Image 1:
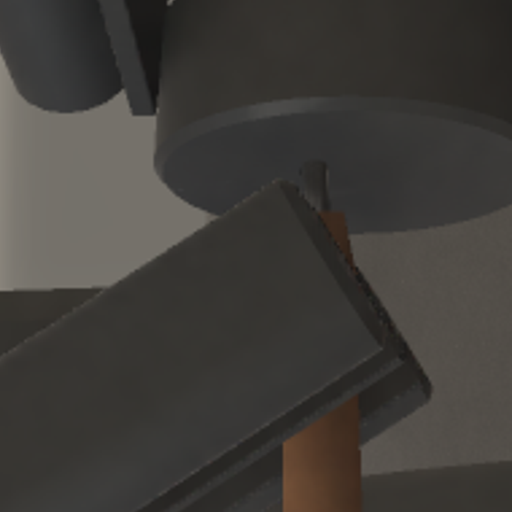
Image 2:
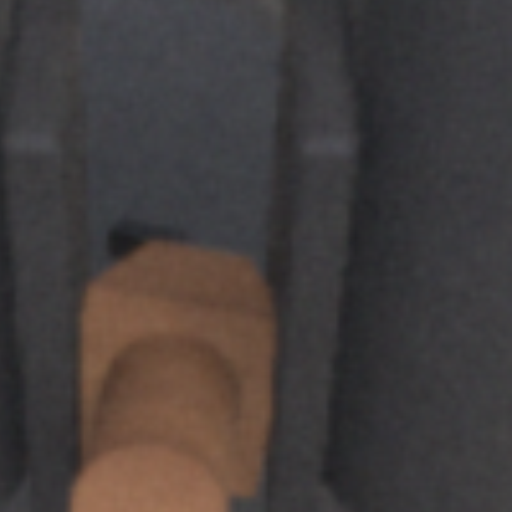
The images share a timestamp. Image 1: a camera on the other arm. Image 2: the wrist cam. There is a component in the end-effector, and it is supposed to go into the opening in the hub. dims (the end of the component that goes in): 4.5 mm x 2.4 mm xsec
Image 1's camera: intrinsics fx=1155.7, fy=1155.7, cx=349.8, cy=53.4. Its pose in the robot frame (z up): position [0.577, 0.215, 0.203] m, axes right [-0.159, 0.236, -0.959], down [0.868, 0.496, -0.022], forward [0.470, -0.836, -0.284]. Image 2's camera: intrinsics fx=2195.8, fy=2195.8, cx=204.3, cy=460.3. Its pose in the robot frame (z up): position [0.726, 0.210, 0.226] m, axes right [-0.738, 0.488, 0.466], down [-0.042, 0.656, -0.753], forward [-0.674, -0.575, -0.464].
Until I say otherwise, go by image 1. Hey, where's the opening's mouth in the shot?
(315,174)
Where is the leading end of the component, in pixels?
(315,166)
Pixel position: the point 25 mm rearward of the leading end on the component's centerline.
(321,441)
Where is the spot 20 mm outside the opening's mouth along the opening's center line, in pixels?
(312,382)
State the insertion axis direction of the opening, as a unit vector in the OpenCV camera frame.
[0.00, -0.91, 0.42]
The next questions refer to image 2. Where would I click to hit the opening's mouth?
(147,246)
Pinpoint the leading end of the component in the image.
(199,260)
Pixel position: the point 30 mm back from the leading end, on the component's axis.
(153,490)
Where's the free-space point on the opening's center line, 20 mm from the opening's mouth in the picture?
(140,379)
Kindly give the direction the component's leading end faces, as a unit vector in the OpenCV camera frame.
[0.07, -0.44, 0.89]
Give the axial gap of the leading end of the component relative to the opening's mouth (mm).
0.3 mm
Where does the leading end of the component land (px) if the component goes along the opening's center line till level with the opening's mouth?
(199,258)
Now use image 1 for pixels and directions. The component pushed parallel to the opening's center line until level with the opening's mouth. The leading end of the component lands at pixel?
(315,163)
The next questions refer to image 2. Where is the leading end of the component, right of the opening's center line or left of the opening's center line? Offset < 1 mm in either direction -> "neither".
right
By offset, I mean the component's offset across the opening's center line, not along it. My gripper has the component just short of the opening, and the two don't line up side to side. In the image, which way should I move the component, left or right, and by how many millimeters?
Left, 3.1 mm
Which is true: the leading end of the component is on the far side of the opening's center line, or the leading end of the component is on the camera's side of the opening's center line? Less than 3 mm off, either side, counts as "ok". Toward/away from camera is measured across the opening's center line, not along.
ok
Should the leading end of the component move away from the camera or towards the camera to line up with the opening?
towards
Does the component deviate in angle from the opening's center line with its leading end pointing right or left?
right
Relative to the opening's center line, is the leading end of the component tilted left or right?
right
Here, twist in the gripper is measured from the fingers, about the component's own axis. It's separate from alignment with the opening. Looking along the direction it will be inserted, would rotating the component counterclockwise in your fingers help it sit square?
Yes
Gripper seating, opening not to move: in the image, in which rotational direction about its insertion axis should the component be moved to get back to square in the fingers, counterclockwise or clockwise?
Counterclockwise
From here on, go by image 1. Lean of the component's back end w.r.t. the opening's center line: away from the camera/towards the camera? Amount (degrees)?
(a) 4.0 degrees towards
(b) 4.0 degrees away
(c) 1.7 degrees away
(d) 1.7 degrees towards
b
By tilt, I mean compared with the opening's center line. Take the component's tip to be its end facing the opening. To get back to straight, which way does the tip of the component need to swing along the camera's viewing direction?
Away from the camera
